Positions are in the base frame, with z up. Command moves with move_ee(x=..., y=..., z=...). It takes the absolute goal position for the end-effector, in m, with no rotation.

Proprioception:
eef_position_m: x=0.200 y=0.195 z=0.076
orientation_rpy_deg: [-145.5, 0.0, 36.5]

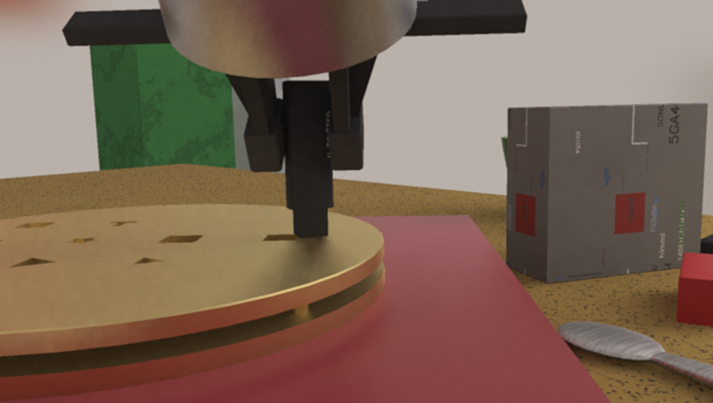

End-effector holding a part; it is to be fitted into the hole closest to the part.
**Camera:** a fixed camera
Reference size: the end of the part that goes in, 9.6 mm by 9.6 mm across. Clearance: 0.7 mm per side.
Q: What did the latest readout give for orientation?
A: [-145.5, 0.0, 36.5]
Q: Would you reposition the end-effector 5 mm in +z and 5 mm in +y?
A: move_ee(x=0.200, y=0.200, z=0.081)
